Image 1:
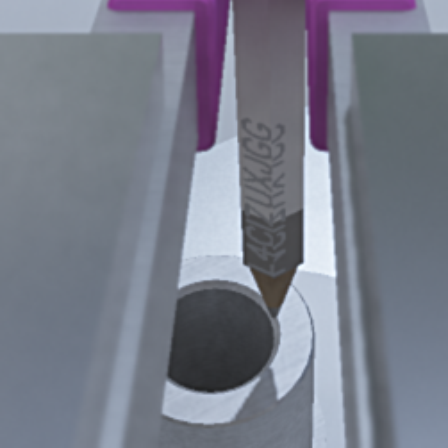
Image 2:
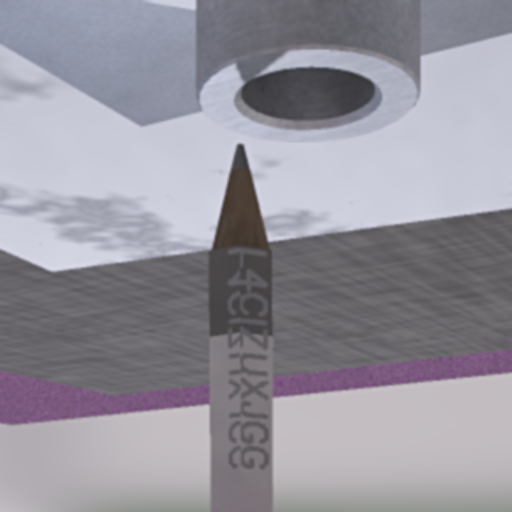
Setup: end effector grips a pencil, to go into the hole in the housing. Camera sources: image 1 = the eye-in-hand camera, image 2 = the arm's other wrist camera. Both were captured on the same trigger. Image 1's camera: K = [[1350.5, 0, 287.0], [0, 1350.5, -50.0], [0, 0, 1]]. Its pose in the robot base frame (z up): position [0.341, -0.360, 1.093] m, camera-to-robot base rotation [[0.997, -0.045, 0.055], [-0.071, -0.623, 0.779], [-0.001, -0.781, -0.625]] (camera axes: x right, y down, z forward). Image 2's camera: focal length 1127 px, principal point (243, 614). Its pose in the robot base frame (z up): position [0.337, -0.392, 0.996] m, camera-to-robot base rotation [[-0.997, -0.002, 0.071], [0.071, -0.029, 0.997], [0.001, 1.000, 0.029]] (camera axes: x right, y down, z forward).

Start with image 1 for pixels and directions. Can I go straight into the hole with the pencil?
No. Move the pencil 8.5 mm left. Then push it straight in.
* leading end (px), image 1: (274, 315)
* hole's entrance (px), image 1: (213, 334)
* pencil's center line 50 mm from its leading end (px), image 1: (269, 41)
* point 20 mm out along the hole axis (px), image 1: (207, 241)
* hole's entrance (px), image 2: (307, 100)
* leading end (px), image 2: (240, 144)
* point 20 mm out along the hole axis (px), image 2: (307, 259)
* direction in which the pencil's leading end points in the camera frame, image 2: [-0.01, -1.00, -0.03]
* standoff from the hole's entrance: 6.0 mm
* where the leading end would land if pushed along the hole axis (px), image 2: (240, 96)
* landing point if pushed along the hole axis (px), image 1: (274, 342)
